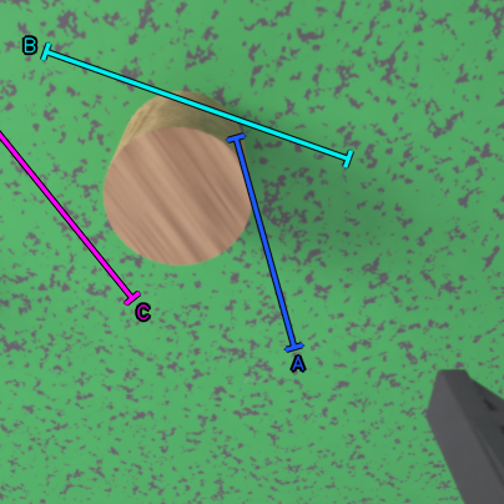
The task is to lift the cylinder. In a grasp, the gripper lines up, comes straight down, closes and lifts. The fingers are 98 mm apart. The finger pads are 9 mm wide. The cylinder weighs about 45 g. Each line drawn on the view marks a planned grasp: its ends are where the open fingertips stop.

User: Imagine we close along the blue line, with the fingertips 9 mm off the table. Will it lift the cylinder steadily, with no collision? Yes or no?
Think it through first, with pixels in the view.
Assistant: Open fingertips: (235, 137) and (294, 347)
Way in: a finger hits the cylinder at (219, 165).
Answer: No
